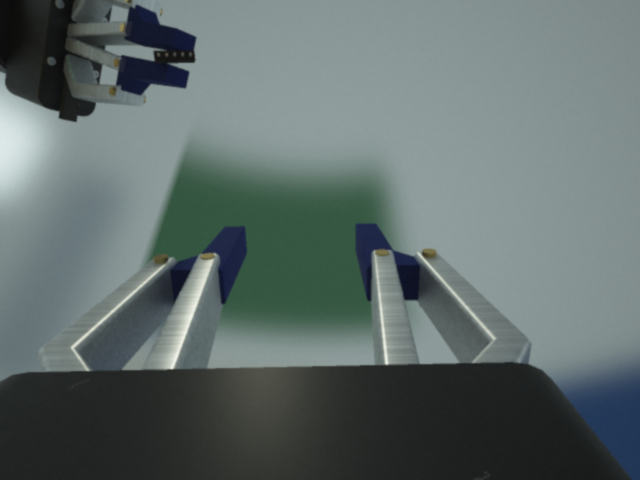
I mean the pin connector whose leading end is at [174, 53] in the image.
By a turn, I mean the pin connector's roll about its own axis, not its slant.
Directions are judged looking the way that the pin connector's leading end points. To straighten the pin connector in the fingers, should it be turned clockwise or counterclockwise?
Counterclockwise
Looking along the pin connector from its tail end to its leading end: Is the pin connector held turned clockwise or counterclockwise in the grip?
Clockwise
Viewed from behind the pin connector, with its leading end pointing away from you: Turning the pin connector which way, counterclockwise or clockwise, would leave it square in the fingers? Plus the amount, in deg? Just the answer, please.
18° counterclockwise
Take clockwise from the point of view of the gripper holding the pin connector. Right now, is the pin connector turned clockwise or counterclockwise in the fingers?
Clockwise
